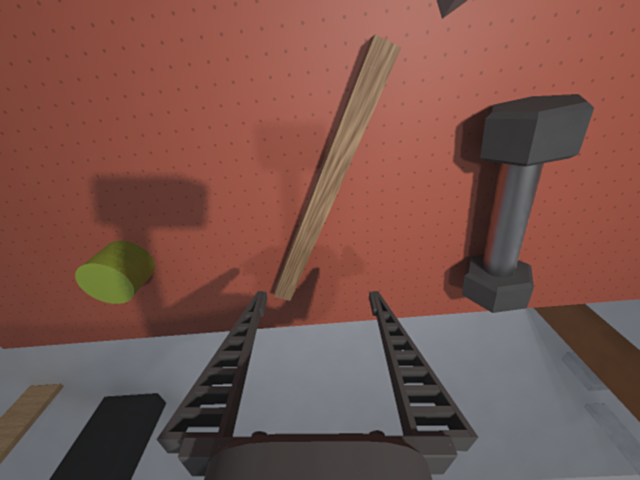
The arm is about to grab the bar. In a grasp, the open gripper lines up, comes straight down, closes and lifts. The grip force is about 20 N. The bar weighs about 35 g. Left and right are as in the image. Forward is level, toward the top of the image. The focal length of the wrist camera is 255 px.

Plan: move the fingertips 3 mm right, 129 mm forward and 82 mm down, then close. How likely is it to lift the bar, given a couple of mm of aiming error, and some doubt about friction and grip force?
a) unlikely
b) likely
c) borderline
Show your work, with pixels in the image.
Open fingertips: [271, 38] and [373, 38]
Their height above the table: 5 mm
Way in: a finger hits the bar at [378, 35].
Answer: a

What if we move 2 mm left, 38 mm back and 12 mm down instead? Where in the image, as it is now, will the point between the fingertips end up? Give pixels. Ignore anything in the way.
[314, 320]

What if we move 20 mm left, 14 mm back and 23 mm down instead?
[289, 285]
